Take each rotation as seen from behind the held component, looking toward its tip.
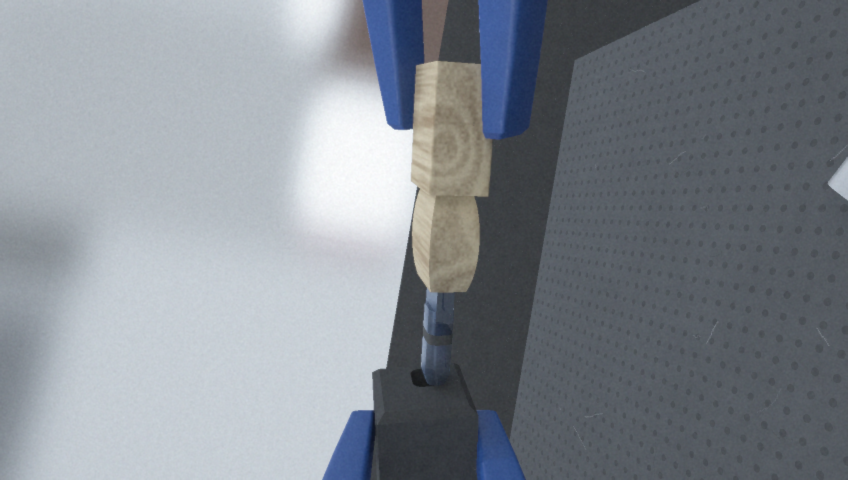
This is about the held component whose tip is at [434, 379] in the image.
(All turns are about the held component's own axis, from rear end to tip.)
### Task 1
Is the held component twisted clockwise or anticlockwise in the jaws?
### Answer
clockwise
